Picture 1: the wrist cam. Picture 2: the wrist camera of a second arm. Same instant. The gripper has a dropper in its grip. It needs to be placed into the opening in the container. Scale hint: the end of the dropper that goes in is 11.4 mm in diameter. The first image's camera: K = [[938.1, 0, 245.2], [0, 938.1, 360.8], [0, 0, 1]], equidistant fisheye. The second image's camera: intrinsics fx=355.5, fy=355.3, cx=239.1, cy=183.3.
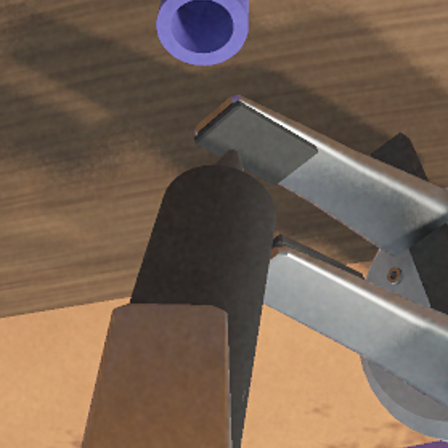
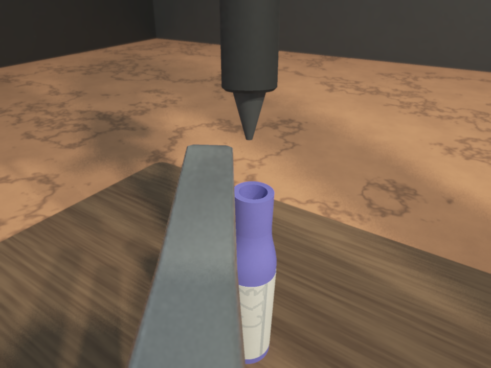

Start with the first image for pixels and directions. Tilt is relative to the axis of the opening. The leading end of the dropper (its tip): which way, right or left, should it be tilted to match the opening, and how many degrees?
Left, 6°
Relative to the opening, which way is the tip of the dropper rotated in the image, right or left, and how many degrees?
Right, 6 degrees
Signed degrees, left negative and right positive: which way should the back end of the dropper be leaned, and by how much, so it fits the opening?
+6°
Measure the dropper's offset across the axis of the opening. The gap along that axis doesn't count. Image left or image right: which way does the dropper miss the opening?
Image right
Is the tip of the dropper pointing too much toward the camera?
No
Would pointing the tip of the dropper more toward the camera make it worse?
No
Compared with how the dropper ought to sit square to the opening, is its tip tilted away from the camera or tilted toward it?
Away from the camera
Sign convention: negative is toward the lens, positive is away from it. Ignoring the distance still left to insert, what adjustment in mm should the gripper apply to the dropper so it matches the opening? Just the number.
-10
